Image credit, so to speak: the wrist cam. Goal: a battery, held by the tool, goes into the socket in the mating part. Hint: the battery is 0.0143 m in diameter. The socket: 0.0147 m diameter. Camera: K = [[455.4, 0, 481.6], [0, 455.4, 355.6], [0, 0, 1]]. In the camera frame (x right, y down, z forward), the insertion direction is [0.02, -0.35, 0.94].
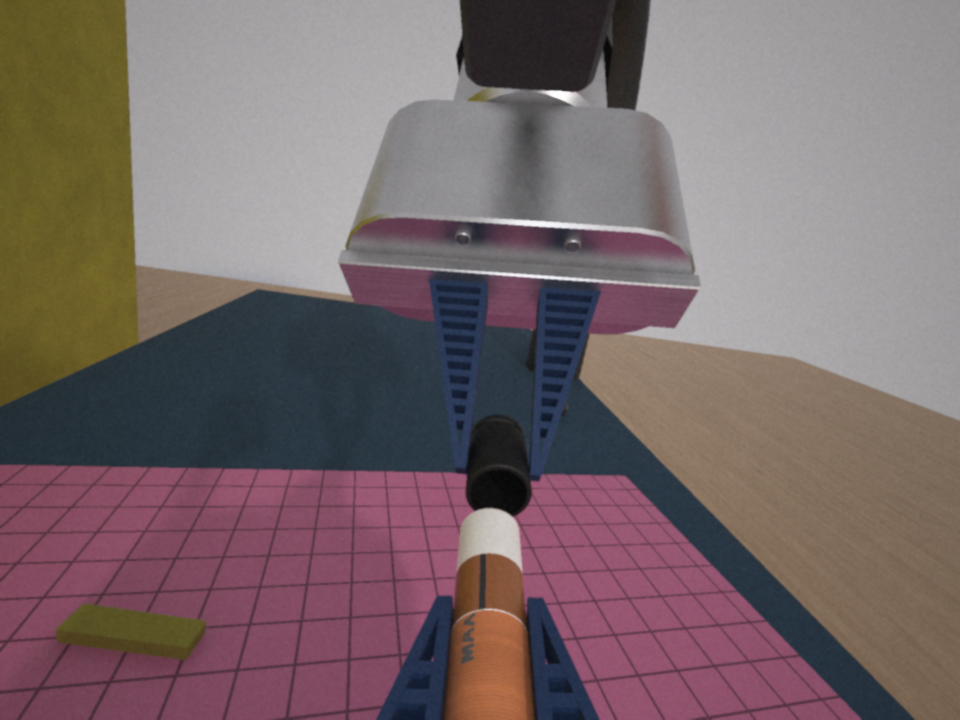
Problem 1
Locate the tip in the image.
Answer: [489, 531]
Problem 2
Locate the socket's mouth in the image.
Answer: [498, 493]
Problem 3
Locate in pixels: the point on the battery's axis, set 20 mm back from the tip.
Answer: [489, 602]
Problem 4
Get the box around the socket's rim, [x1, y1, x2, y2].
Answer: [470, 469, 527, 516]
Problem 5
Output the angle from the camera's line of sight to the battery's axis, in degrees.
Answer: 42°
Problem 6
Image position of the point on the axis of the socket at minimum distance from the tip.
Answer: [499, 517]
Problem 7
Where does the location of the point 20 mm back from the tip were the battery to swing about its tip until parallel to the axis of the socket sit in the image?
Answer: [489, 602]
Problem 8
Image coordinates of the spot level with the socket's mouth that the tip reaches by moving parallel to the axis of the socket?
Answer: [489, 507]
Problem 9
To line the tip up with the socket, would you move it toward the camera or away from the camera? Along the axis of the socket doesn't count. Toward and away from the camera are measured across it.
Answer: toward
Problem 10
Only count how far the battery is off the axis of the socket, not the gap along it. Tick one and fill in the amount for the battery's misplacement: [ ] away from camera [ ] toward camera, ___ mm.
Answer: Away from camera, 4 mm
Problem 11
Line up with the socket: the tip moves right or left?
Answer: right
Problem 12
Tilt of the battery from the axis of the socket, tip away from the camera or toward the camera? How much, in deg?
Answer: 0°
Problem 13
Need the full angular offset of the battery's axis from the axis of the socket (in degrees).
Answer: 0°
